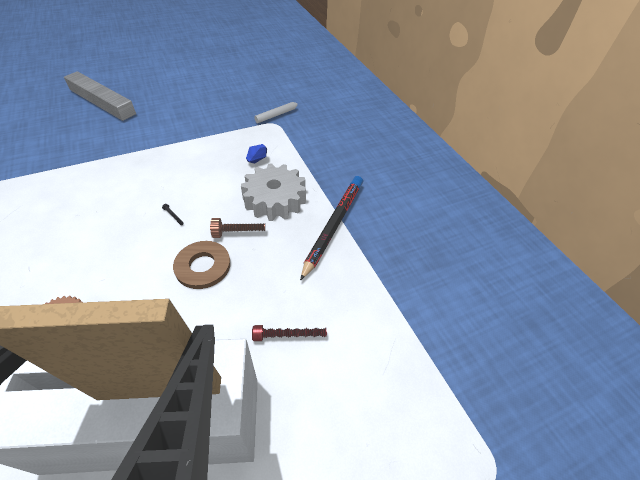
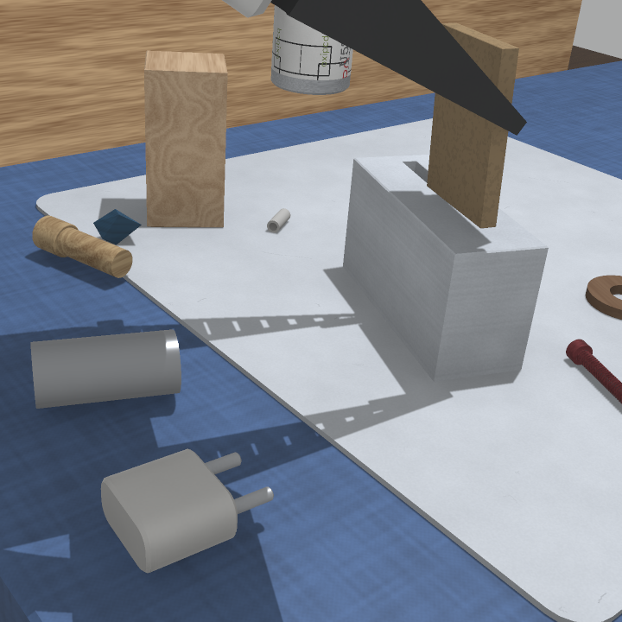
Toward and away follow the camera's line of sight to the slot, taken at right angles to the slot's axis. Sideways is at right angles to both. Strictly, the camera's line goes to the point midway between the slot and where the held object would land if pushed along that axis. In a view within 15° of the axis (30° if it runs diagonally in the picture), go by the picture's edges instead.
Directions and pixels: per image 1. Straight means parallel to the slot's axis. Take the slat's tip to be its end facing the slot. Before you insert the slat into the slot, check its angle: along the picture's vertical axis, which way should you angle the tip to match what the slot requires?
Down

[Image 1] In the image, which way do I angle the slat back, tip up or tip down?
Tip down

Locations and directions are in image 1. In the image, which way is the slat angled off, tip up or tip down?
Tip up

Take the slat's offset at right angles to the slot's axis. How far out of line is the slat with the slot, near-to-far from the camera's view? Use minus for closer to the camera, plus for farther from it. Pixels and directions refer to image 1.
-35 mm
